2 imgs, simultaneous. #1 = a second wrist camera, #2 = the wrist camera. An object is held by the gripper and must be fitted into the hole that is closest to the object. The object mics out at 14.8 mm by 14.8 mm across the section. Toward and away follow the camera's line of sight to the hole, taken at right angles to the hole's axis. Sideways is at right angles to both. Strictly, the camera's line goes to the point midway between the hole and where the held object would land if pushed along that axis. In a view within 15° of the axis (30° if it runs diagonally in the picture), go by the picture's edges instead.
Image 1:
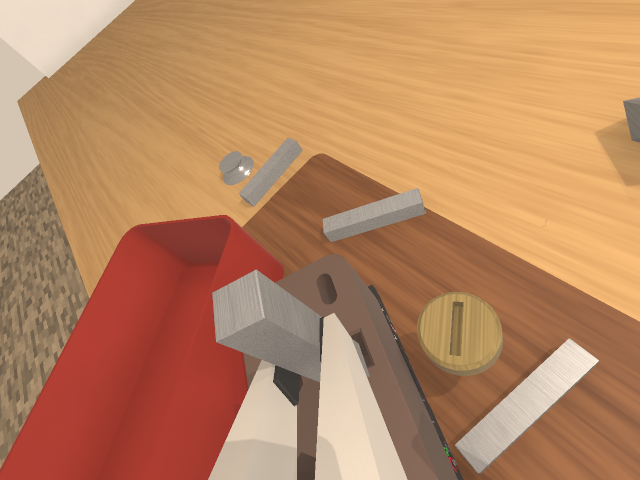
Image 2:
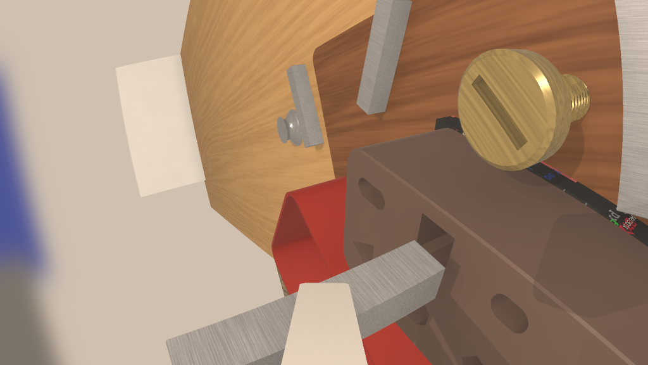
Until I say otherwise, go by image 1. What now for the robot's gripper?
Shift the object 3.6 mm left and 8.3 mm up in the image. Then slide it straight in.

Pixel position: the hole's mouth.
(349, 354)

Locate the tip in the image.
(349, 366)

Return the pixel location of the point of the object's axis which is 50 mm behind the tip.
(293, 335)

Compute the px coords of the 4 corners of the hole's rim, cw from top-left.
(328, 345), (358, 330), (371, 363), (339, 378)

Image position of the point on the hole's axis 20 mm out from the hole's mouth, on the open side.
(332, 342)

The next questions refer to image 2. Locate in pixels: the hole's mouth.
(430, 245)

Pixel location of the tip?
(425, 269)

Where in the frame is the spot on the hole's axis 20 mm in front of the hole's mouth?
(386, 265)

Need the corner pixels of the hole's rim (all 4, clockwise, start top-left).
(419, 214), (451, 240), (441, 275), (412, 249)

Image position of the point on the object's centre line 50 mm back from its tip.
(285, 337)

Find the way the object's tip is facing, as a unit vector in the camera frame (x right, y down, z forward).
[0.87, -0.27, 0.41]

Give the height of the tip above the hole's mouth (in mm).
10.5 mm

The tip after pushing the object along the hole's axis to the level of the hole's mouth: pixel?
(448, 257)

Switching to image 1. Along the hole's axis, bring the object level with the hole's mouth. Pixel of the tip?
(357, 371)

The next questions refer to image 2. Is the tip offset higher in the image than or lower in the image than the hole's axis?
Lower

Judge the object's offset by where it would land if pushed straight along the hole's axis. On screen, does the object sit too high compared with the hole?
No

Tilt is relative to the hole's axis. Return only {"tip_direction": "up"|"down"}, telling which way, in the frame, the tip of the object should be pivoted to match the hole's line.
{"tip_direction": "down"}

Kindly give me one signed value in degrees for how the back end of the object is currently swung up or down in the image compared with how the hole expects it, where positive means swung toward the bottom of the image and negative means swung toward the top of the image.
+1.6°
